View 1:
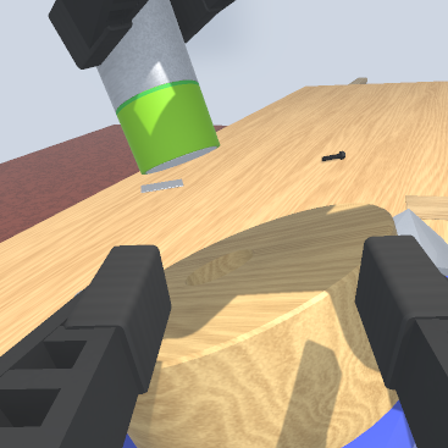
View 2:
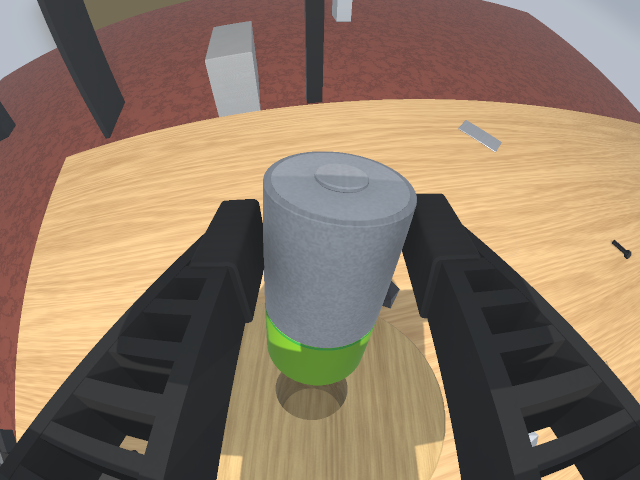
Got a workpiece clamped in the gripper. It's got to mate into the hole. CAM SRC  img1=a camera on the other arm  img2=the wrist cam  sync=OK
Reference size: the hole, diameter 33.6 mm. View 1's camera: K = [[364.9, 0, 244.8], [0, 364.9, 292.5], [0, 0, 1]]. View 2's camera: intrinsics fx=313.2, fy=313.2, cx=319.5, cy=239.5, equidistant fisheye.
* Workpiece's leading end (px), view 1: (181, 160)
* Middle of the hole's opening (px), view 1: (219, 266)
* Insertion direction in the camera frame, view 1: [0.39, 0.86, 0.33]
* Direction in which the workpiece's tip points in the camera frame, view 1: [0.33, 0.90, 0.29]
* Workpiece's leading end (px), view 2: (315, 342)
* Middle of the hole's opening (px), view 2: (311, 387)
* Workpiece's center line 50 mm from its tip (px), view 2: (335, 222)
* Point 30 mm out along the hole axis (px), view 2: (311, 354)
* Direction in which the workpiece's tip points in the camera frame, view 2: [-0.10, 0.78, 0.62]
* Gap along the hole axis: 46 mm
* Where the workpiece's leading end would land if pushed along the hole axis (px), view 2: (314, 396)
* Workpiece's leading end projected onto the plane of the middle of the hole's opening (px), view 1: (228, 263)
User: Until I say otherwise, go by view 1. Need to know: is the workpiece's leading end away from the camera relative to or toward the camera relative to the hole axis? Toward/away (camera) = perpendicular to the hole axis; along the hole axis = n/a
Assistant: Toward
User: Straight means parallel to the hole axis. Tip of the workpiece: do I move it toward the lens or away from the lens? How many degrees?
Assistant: Away from the lens, 2°
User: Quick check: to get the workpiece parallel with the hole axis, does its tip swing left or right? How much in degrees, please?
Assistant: Right, 4 degrees
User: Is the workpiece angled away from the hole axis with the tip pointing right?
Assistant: No
